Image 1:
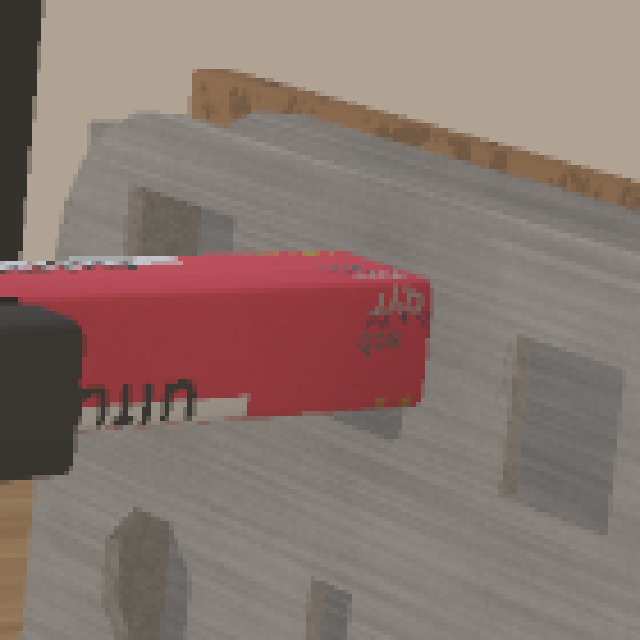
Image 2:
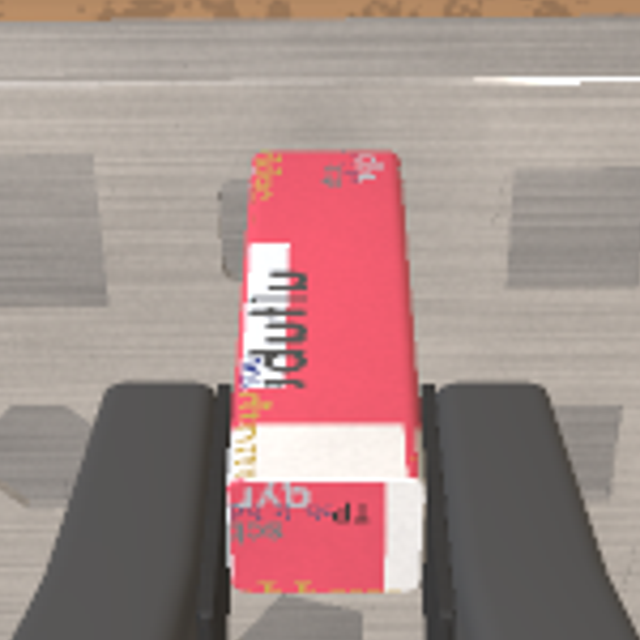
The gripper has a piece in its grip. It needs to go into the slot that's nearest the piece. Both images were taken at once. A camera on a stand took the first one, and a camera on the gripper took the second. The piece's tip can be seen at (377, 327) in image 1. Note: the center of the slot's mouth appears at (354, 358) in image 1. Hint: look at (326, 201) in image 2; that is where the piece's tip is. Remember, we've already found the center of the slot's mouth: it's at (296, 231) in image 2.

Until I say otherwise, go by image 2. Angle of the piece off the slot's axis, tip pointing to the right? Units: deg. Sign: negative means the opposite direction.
0
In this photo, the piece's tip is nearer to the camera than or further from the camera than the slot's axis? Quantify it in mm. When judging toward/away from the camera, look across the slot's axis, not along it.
Nearer, 3.9 mm
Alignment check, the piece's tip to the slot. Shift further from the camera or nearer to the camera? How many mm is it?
Further, 3.9 mm
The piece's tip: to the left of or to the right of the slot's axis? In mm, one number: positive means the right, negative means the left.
3.3
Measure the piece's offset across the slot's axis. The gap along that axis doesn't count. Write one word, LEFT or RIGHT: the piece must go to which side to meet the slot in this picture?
LEFT
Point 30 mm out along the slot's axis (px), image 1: (81, 375)
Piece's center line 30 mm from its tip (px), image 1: (104, 342)
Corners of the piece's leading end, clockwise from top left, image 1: (334, 247), (436, 281), (422, 409), (321, 370)
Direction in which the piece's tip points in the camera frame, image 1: [0.72, 0.00, 0.70]
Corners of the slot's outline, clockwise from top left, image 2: (217, 179), (372, 178), (371, 281), (223, 282)
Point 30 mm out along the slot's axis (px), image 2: (291, 385)
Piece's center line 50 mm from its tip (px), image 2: (326, 482)
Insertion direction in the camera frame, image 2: [0.00, -0.61, 0.80]
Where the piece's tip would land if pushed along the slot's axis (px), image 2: (326, 200)
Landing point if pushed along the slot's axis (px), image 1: (379, 327)
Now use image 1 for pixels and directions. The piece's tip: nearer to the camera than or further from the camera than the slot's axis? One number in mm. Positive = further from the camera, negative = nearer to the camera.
-4.2
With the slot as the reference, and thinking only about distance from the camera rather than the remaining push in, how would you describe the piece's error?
Closer to the camera than the target
